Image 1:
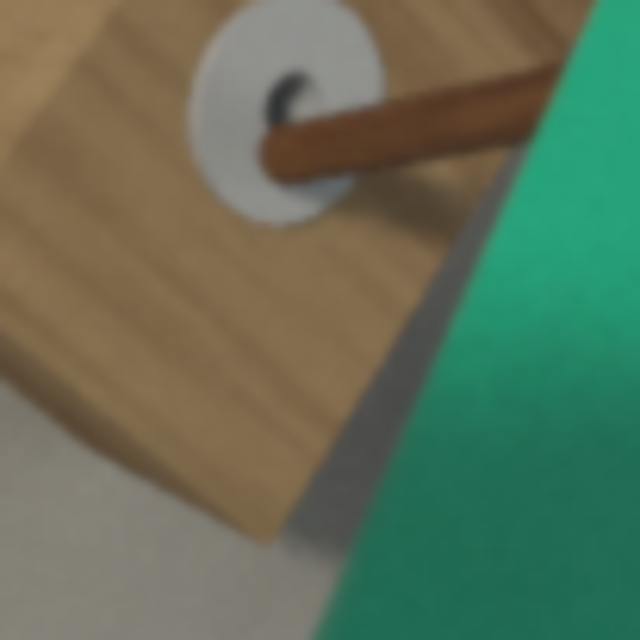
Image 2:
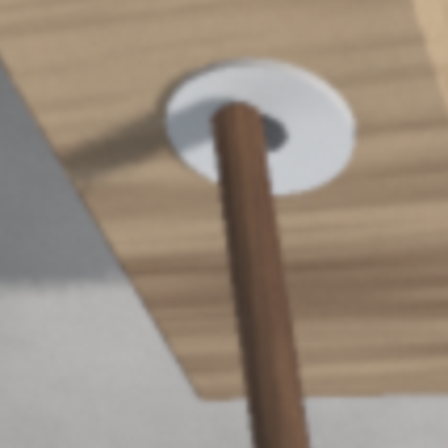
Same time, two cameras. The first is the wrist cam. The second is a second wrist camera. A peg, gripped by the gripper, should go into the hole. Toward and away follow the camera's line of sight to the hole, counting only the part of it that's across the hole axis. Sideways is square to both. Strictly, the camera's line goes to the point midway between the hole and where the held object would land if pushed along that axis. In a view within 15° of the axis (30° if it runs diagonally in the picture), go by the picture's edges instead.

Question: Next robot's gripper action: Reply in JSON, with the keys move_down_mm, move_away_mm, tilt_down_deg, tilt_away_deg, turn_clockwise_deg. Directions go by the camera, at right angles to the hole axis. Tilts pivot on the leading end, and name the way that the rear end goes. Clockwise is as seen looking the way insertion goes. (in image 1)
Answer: {"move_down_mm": -3.5, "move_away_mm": 0.4, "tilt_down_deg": 15, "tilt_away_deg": 8, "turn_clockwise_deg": 0}
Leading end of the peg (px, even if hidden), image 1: x=280, y=155
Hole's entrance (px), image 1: x=293, y=107
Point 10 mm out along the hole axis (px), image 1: x=381, y=131
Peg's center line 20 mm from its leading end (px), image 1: x=447, y=122
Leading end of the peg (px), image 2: x=235, y=114
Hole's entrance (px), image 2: x=258, y=133
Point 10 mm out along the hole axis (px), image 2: x=240, y=223
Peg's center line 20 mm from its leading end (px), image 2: x=263, y=317
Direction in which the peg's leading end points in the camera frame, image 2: [-0.06, -0.86, 0.51]
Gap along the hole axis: 1 mm
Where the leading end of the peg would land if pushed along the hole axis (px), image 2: x=236, y=108
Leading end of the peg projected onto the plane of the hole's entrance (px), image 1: x=275, y=154
